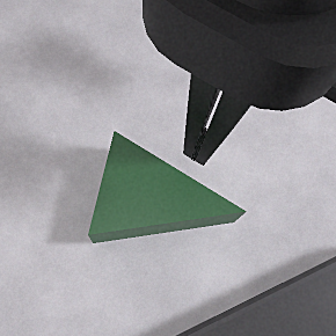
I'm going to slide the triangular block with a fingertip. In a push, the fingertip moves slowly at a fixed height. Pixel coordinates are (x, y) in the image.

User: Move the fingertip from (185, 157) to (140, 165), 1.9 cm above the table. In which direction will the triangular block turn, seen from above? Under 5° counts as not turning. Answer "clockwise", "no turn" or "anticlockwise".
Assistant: anticlockwise
